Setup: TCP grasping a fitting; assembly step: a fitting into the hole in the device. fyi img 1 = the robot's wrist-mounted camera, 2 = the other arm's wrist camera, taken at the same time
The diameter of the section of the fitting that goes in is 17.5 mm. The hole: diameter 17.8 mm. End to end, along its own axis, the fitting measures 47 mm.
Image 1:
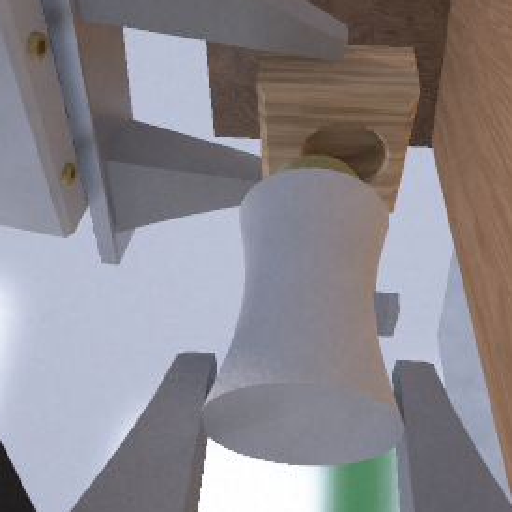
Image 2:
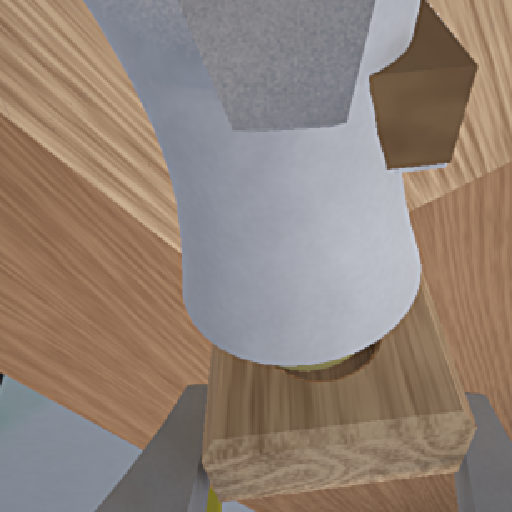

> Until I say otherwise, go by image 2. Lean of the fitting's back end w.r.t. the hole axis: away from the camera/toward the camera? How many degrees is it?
1° toward
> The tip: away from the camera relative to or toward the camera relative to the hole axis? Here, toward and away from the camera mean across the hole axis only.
toward
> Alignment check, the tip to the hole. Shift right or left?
right
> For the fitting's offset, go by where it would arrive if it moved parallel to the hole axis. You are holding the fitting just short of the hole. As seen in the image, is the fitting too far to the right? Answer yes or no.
No
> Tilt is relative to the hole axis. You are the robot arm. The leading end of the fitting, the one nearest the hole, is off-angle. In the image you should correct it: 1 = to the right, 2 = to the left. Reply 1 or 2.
2
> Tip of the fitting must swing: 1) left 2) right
1
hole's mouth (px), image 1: [343, 157]
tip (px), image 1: [315, 186]
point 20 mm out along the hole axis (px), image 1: [345, 233]
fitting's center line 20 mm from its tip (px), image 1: [310, 269]
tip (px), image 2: [309, 314]
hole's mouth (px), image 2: [321, 328]
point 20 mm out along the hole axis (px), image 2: [318, 228]
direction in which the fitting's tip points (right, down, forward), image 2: [0.04, 0.71, 0.70]
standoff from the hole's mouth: 10.4 mm
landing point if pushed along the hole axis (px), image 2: [312, 360]
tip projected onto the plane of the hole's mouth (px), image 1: [317, 150]
